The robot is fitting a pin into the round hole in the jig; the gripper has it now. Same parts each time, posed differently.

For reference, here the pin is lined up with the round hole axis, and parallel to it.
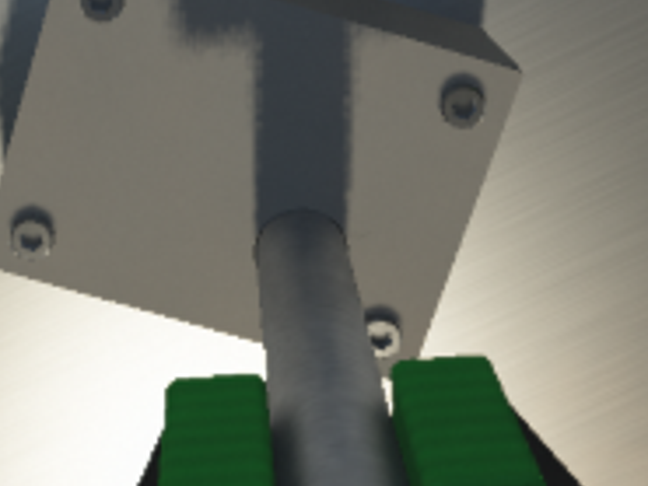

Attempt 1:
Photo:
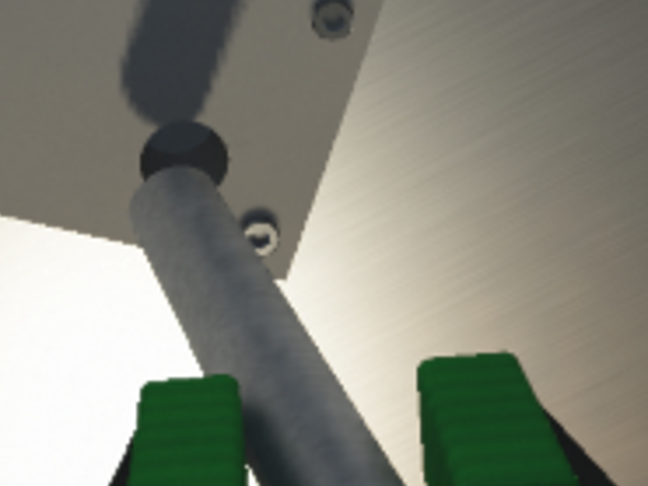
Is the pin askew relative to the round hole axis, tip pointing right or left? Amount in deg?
12° left
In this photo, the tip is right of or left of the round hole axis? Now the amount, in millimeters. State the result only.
2 mm left
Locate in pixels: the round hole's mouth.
(184, 162)
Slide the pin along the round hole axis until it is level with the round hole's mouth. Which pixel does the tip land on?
(166, 162)
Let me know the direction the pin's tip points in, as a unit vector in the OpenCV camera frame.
[-0.32, -0.38, 0.87]
